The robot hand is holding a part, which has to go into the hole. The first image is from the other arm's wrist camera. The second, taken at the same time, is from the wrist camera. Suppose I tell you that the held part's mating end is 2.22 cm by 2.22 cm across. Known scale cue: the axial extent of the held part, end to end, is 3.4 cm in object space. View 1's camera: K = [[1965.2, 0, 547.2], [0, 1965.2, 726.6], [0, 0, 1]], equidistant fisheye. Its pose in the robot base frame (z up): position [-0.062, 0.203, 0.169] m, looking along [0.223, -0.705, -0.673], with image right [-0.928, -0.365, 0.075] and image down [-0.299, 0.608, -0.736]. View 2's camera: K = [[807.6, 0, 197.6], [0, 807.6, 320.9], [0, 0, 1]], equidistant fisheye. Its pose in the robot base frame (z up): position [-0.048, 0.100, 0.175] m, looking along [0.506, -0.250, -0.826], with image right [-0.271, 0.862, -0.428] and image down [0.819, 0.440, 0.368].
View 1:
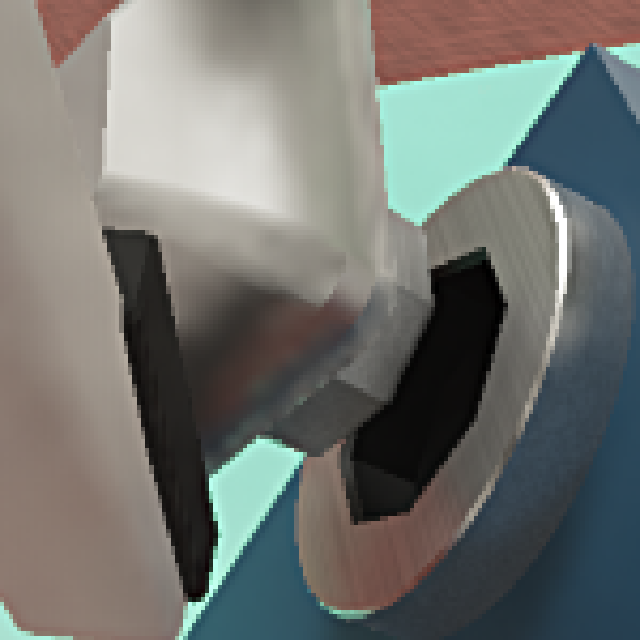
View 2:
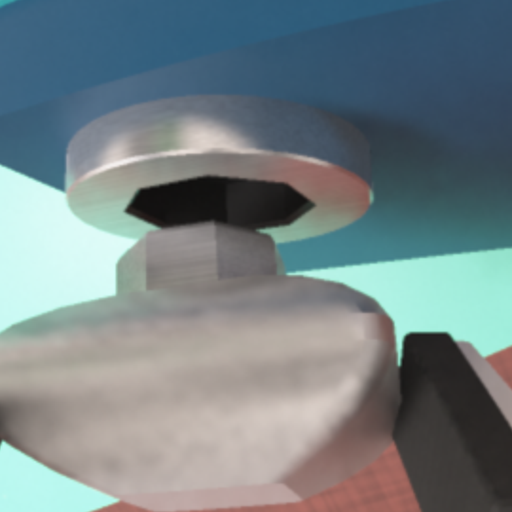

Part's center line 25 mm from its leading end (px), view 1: (119, 215)
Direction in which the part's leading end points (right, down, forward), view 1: [0.69, 0.30, 0.66]
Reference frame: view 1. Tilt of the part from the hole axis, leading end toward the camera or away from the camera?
Away
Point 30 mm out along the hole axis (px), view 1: (115, 253)
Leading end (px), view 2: (201, 258)
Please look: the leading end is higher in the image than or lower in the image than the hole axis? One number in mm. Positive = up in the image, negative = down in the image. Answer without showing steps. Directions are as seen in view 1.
+1.3
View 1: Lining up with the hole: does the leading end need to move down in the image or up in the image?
Down
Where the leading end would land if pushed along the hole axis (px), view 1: (413, 368)
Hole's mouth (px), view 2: (219, 208)
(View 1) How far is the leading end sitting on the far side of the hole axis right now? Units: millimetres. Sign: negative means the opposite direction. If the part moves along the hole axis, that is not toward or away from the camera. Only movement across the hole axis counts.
+2.5
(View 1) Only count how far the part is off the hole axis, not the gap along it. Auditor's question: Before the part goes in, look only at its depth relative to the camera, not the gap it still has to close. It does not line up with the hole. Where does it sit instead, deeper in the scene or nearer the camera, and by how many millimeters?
Deeper in the scene, 2.5 mm
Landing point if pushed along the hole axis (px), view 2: (201, 210)
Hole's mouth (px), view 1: (418, 385)
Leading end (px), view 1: (348, 338)
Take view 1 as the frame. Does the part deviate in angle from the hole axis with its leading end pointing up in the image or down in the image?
Down
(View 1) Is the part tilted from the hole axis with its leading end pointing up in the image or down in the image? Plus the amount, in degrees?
Down, 4 degrees
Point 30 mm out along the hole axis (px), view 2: (220, 423)
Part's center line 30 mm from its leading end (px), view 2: (211, 472)
